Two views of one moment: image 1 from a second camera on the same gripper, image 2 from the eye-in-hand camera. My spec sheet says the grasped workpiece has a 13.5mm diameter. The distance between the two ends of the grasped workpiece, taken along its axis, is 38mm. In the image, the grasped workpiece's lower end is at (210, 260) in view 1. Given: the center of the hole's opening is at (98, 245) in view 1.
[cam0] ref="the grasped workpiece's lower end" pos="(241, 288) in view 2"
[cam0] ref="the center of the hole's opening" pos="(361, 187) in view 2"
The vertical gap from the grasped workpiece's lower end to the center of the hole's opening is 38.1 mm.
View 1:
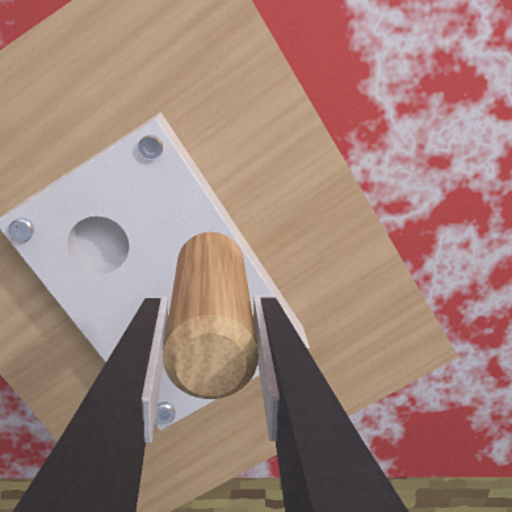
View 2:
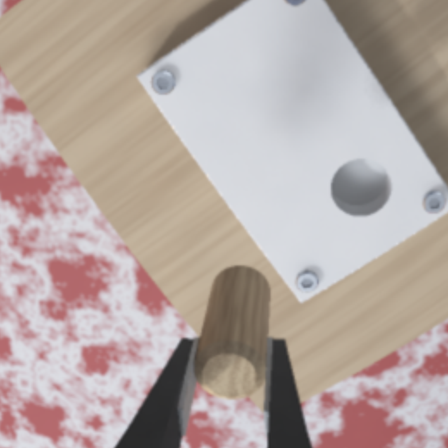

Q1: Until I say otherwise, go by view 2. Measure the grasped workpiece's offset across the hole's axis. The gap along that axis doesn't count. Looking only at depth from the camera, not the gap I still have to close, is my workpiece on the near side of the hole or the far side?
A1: It's on the far side.

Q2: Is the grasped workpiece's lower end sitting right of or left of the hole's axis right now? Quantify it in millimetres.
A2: 31.5 mm left
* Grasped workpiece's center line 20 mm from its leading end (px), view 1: (210, 305)
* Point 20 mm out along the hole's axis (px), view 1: (81, 275)
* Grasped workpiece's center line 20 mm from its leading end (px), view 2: (235, 330)
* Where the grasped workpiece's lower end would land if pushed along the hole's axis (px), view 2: (249, 228)
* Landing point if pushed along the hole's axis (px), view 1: (210, 206)

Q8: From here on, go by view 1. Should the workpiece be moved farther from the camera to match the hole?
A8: Yes

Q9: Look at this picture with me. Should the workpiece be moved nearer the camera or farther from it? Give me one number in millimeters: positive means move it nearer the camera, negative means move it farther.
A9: -20.3 mm
